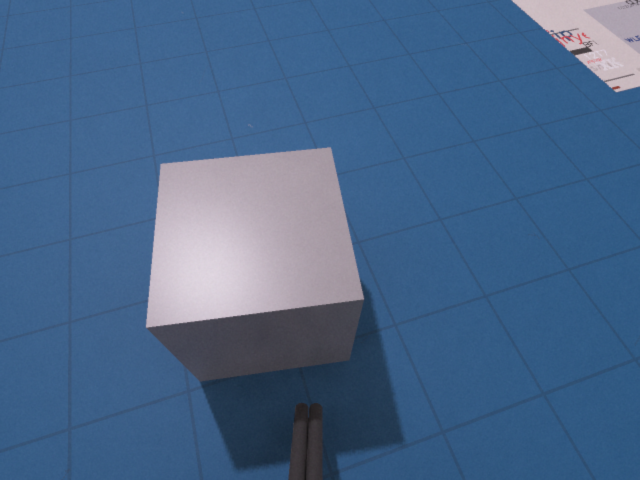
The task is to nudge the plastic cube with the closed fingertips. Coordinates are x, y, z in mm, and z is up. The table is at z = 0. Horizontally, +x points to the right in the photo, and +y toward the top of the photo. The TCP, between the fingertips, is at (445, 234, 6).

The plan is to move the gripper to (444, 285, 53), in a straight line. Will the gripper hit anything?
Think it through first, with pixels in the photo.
Path of the gripper's tip: (308, 419) to (307, 225)
Height above the table: 6 mm to 53 mm
After 22 mm, a finger hits the plastic cube at (300, 345).
Answer: Yes
